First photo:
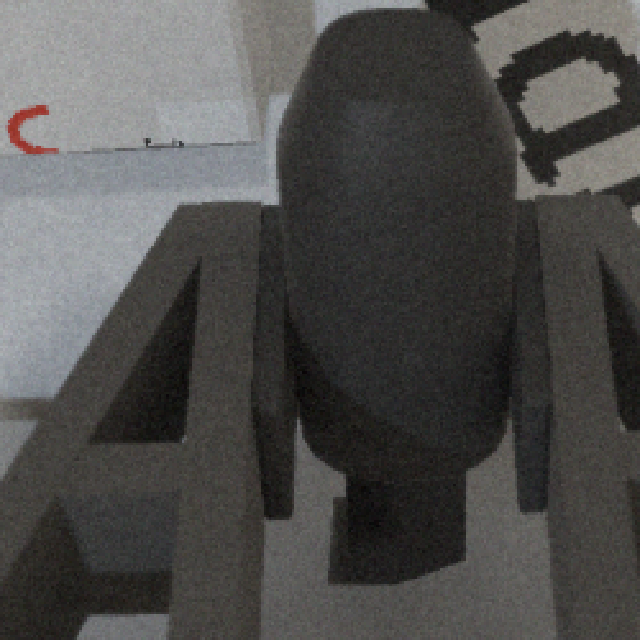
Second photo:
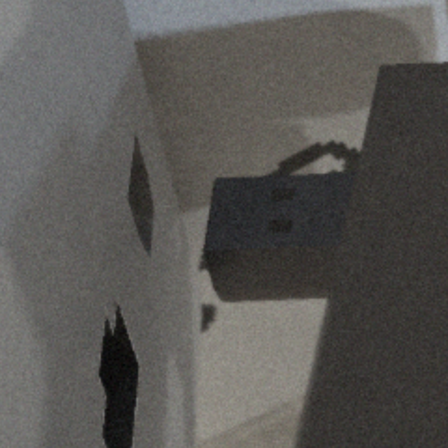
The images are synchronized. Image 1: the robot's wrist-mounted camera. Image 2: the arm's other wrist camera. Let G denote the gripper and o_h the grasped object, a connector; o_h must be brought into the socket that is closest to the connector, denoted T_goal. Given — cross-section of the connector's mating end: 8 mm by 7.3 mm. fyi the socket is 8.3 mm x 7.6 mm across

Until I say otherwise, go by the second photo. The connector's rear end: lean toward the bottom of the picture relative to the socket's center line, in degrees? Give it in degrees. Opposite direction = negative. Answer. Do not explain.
4
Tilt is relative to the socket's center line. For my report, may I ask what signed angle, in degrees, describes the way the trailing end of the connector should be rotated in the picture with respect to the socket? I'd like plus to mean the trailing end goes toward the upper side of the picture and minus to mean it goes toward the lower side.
+4°
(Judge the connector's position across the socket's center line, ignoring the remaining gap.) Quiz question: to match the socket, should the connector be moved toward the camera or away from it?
Away from it
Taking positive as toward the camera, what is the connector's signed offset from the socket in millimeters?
+2 mm
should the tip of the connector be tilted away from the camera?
no
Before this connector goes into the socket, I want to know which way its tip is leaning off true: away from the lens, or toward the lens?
Away from the lens
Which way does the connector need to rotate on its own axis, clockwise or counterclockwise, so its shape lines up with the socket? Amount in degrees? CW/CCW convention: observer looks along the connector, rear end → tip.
Clockwise, 2 degrees
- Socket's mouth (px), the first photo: (385, 539)
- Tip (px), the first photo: (407, 529)
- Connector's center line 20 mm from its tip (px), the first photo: (401, 313)
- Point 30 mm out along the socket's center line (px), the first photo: (366, 190)
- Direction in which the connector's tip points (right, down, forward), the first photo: [-0.01, 0.69, 0.73]
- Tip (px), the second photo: (215, 245)
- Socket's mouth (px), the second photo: (142, 199)
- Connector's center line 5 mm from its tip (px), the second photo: (278, 243)
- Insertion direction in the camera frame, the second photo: [-0.99, 0.11, -0.06]
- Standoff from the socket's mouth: 6 mm
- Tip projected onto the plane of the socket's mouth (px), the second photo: (143, 253)
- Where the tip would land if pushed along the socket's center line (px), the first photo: (410, 587)
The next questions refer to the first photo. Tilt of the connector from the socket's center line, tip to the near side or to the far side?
Far side
